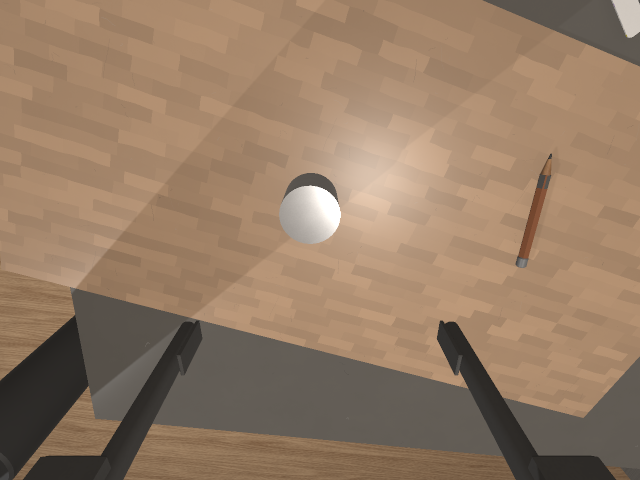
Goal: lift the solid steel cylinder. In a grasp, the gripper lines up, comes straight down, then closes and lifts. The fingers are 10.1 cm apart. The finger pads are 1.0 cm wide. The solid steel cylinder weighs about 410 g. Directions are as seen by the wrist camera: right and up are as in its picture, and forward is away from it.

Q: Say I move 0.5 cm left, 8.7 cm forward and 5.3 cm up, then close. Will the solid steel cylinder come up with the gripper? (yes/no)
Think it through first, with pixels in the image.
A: Open fingertips: (240, 218) and (386, 218)
Their height above the table: 3.3 cm
Way in: clear.
The fingers overlap it by 0.8 cm from their tips.
Width at the pads: 4.0 cm
Once gripped, the pads press on it head-on.
Weight: about 410 g
Center of mass: (310, 206), 0.4 cm horizontally from the middle of where it's gripped
The pads can hold that.
Answer: yes
